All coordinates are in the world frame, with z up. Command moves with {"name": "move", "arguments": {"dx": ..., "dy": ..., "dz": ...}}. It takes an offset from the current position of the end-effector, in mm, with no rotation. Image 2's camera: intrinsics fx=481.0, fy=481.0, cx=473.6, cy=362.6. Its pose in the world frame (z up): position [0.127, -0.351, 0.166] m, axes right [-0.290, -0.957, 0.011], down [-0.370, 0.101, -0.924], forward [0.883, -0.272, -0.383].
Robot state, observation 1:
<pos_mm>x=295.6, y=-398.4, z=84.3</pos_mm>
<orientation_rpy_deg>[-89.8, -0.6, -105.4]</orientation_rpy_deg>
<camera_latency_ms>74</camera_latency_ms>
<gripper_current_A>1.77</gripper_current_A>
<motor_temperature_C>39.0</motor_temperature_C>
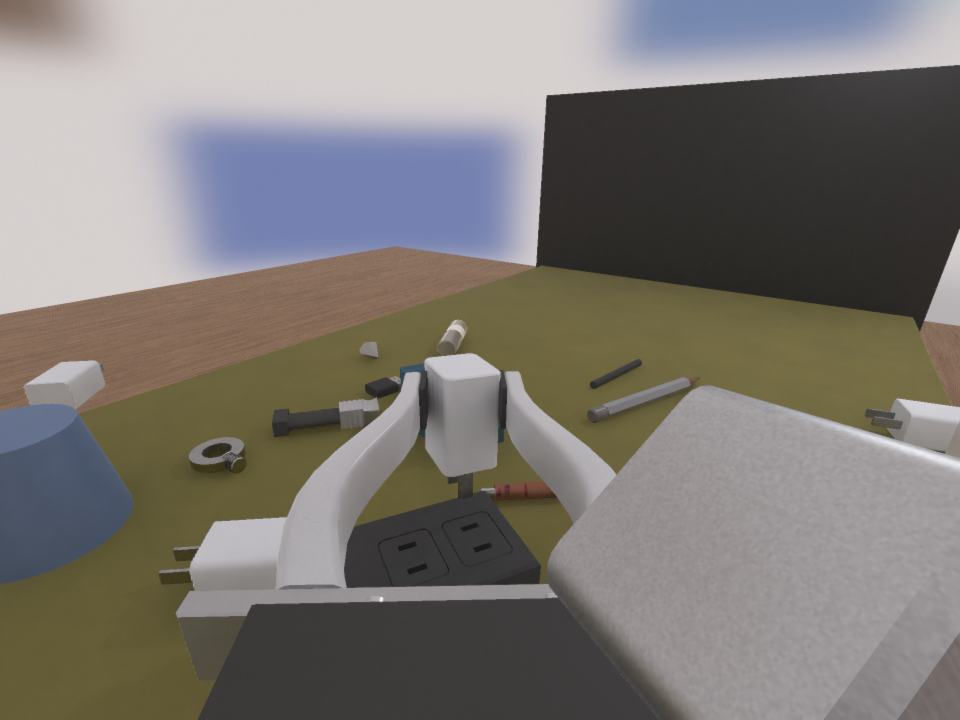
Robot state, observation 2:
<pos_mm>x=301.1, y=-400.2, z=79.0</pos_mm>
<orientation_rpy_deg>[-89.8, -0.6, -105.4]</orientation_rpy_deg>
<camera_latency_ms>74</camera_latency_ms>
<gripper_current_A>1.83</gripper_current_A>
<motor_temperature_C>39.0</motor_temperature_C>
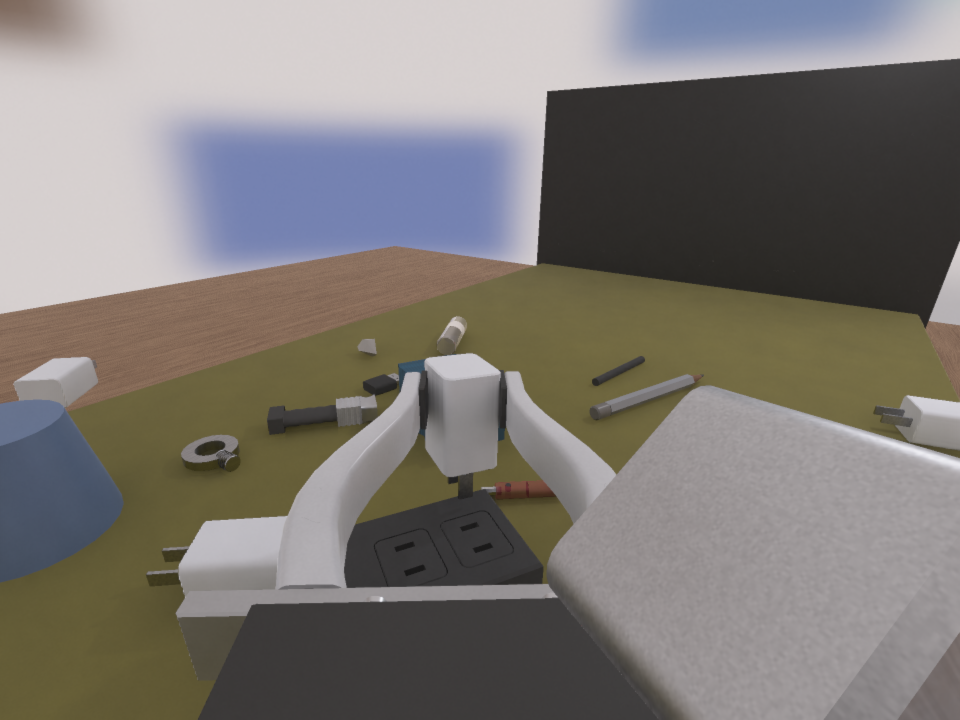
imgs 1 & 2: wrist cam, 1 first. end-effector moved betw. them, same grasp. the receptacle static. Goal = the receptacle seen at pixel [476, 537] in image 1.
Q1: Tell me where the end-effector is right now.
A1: x=301.1, y=-400.2, z=79.0
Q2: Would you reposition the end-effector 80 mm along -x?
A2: {"name": "move", "arguments": {"dx": -80.0, "dy": 0.0, "dz": 0.0}}
